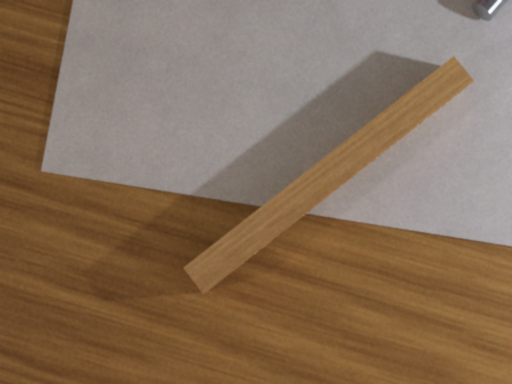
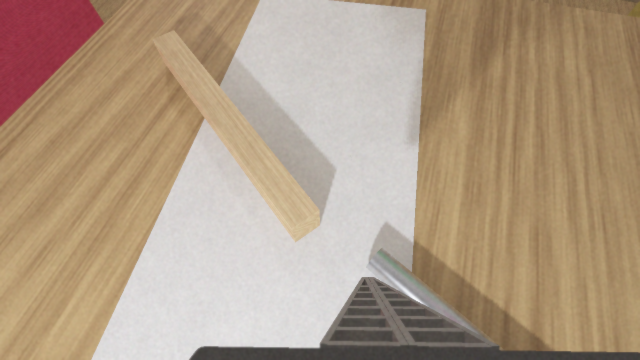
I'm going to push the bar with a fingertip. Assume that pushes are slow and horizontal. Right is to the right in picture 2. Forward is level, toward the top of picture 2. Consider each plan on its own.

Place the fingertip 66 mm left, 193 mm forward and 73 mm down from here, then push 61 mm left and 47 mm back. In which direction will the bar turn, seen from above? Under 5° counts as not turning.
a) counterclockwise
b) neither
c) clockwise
c

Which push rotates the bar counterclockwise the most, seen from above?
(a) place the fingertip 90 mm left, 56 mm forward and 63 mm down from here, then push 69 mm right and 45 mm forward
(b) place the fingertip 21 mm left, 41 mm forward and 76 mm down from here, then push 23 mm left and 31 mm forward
(a)

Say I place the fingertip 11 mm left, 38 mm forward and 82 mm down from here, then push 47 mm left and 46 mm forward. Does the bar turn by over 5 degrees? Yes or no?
No

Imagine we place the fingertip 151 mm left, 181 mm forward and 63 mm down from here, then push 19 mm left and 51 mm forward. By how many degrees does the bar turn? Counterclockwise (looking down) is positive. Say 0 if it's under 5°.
0

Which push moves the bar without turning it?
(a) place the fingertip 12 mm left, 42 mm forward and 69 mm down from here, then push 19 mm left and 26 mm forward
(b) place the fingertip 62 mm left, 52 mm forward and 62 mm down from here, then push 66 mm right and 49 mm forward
(a)
